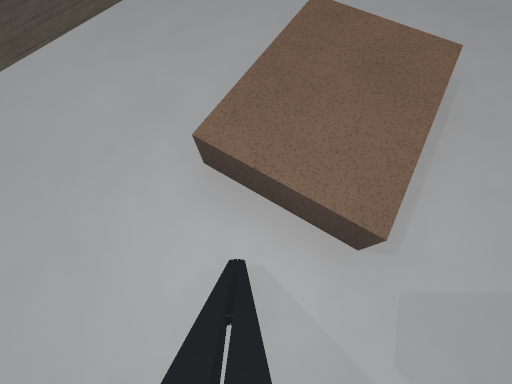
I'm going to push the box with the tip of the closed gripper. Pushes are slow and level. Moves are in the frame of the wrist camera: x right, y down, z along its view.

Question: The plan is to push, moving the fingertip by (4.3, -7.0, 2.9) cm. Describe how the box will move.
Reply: It slides along with almost no turn.

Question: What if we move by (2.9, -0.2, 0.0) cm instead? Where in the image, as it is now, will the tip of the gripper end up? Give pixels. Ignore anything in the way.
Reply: (291, 258)

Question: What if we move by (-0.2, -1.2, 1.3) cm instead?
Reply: (235, 236)

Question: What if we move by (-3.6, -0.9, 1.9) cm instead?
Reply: (181, 239)

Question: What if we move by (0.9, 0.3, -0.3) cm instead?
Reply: (254, 271)
